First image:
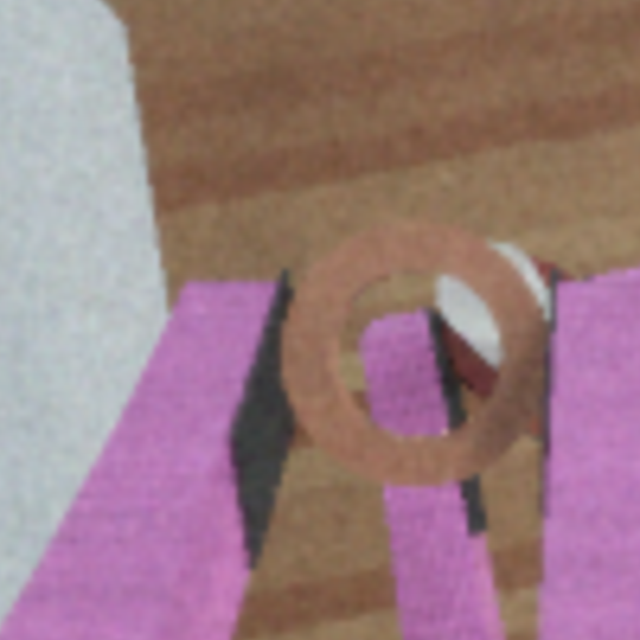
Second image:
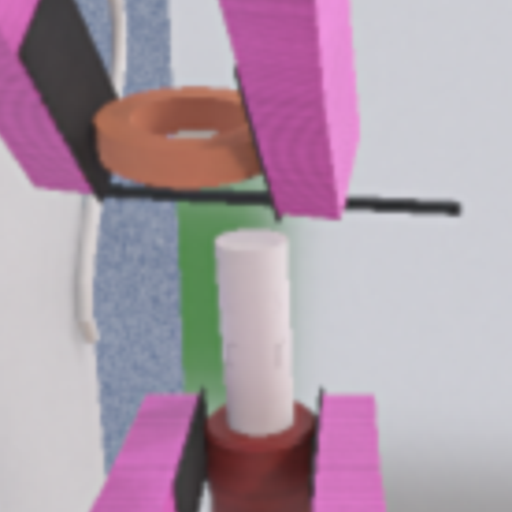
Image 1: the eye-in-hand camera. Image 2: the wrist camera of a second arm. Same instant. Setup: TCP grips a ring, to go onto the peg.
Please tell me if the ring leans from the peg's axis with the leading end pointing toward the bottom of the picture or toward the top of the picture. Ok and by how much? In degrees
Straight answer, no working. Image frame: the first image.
Up, 8°
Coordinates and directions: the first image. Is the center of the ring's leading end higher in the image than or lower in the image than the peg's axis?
Lower
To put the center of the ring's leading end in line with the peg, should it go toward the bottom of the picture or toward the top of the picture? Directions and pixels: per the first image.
Up
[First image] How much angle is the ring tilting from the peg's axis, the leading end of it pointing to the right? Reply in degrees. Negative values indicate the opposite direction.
-3
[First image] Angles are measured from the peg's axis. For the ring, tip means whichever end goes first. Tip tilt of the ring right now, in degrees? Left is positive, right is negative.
+3°
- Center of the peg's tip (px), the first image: (488, 291)
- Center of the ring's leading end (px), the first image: (421, 353)
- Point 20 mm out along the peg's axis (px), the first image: (455, 248)
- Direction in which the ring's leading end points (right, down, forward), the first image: [-0.02, -0.04, 1.00]
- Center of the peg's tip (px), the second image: (251, 239)
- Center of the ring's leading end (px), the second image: (194, 152)
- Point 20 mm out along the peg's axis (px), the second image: (241, 61)
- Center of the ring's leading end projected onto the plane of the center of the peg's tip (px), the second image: (202, 254)
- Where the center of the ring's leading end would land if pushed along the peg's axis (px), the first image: (443, 370)
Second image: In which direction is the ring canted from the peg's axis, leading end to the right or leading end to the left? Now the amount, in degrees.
0°
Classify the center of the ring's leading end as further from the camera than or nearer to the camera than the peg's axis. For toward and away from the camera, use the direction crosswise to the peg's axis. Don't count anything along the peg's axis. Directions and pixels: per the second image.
Nearer
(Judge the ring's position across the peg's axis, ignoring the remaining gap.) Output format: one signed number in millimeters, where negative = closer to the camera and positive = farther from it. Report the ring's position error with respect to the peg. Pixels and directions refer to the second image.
-5.0
